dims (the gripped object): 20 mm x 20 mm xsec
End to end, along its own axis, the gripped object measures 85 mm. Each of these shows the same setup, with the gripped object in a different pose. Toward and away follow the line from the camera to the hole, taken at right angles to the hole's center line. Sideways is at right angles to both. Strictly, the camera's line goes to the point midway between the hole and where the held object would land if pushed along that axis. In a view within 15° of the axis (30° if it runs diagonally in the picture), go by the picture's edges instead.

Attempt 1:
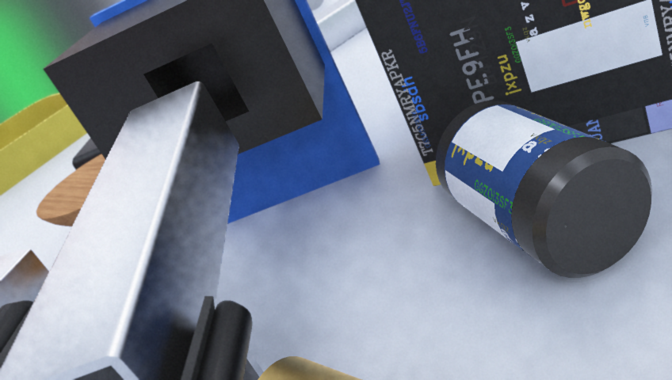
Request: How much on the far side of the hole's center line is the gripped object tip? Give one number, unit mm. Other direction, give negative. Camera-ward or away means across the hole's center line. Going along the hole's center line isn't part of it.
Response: 1.0
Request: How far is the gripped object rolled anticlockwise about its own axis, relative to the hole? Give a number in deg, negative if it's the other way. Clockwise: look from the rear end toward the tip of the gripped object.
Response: -1
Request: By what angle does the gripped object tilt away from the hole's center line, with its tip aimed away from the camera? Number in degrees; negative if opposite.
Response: -1
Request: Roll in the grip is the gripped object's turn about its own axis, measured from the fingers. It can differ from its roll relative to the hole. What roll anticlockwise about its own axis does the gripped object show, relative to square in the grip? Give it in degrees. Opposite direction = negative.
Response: 23
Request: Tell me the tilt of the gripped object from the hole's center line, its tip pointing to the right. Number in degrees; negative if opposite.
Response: -4
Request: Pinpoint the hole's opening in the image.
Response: (197, 93)
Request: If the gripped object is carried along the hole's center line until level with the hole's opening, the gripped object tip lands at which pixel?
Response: (201, 99)
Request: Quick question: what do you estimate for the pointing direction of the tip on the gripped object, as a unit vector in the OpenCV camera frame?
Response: [-0.06, -0.53, 0.85]

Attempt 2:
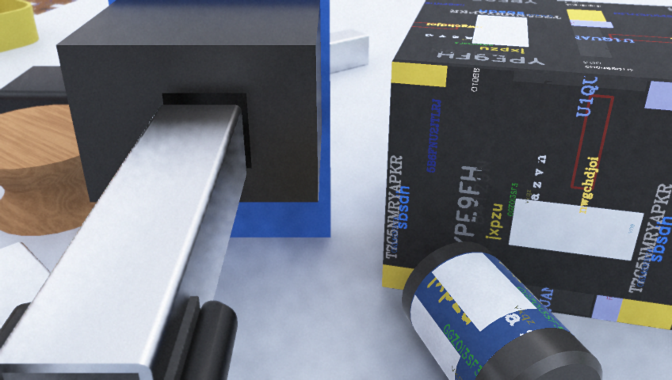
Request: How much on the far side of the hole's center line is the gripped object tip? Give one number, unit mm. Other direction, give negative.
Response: 0.0
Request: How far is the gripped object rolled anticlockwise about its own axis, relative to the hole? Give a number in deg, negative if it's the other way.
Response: 0
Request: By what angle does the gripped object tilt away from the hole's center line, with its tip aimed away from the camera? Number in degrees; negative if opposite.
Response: 0
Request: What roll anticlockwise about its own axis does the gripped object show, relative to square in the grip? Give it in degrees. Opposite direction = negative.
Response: 0
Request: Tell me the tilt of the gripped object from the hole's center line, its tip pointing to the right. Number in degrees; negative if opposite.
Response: 0
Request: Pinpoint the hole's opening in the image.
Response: (208, 131)
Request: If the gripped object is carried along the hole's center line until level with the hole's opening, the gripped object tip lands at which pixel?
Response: (208, 131)
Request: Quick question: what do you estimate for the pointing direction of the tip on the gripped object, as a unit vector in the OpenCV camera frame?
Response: [0.00, -0.49, 0.87]
